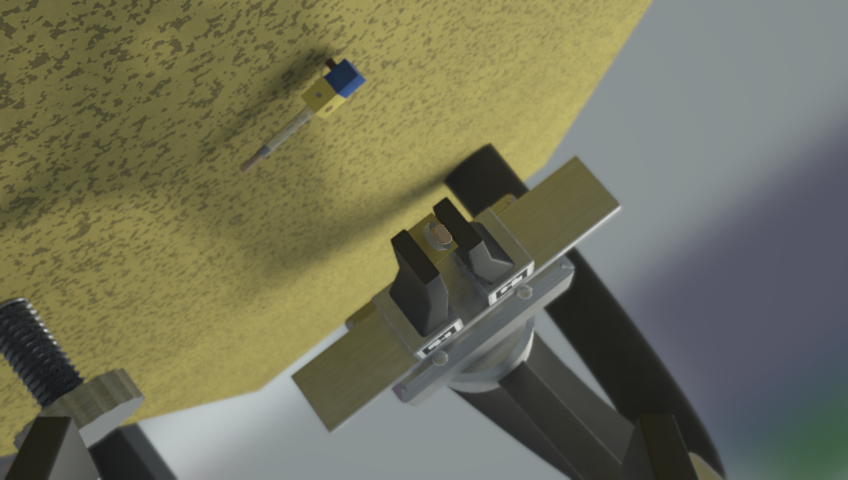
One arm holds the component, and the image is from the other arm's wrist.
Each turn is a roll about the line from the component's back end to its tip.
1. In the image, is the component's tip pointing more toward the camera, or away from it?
toward
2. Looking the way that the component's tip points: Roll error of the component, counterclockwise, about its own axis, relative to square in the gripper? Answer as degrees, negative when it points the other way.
0.0
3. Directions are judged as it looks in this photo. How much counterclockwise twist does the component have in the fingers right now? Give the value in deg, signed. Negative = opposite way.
0.0
